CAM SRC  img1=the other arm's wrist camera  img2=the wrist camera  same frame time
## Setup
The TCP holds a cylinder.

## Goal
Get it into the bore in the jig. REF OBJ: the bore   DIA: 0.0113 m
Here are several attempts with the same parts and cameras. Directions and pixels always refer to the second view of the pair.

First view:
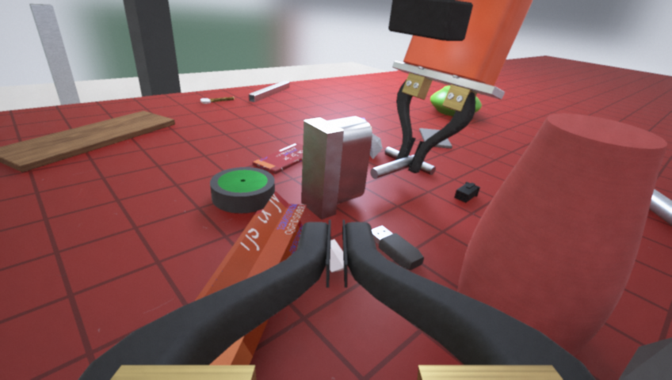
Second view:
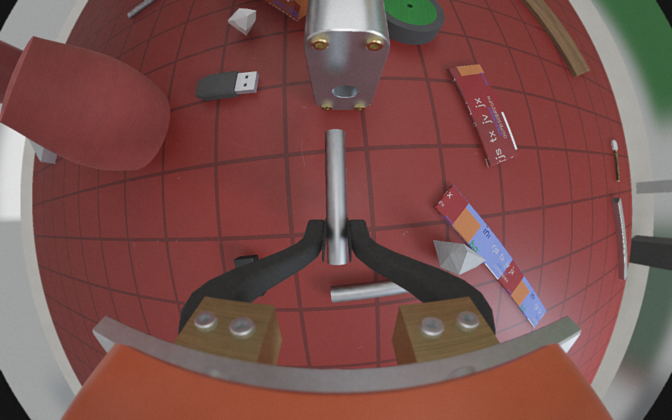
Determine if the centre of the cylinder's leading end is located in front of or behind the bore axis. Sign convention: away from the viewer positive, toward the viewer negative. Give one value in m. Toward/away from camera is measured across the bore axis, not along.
0.0059
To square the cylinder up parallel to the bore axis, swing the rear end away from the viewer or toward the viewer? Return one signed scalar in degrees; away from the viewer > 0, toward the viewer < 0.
1
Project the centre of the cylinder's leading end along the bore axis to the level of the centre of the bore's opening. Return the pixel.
(334, 97)

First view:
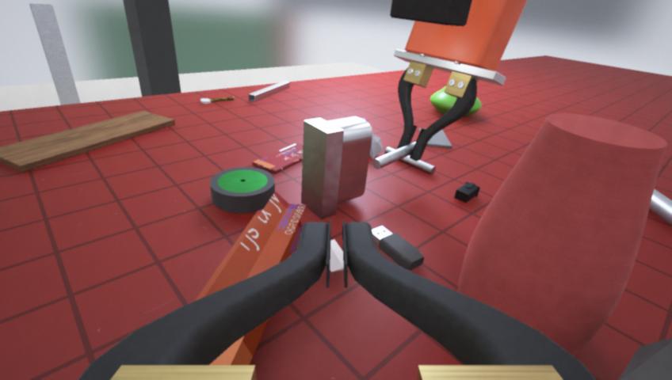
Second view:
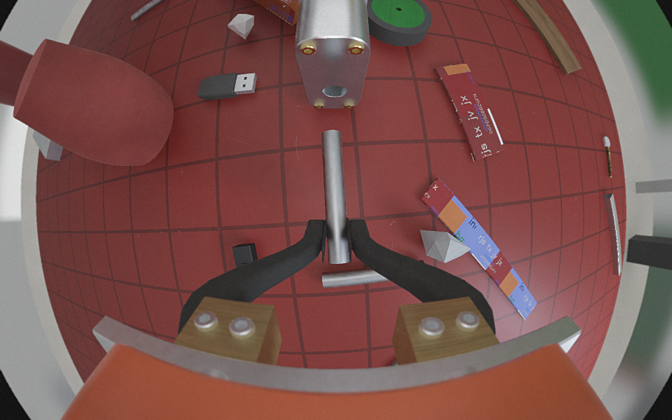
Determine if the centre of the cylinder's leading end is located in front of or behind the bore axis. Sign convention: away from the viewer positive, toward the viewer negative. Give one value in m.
-0.0001
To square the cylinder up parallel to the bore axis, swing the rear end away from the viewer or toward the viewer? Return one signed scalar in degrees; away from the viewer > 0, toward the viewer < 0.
5
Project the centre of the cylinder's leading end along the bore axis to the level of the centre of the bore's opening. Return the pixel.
(331, 91)

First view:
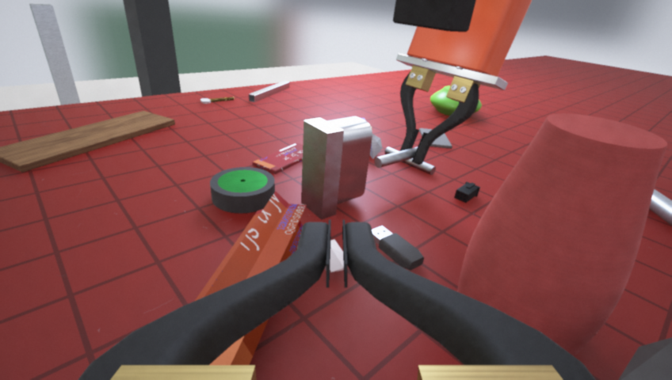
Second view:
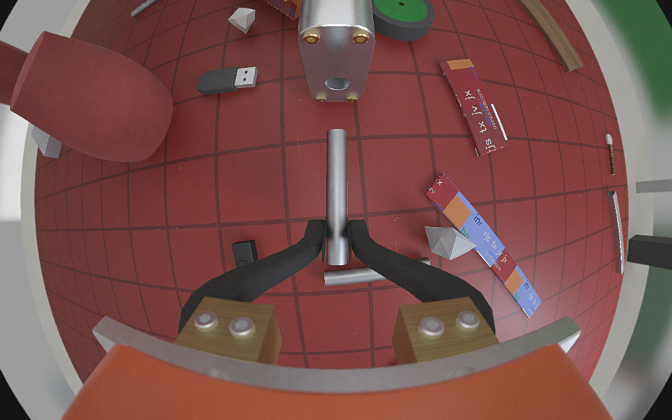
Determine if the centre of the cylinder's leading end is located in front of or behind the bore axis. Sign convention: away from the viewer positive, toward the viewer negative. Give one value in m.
-0.0003
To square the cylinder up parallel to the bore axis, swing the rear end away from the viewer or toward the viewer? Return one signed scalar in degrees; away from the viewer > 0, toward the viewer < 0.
0
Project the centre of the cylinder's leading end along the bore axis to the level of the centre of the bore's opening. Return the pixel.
(336, 83)
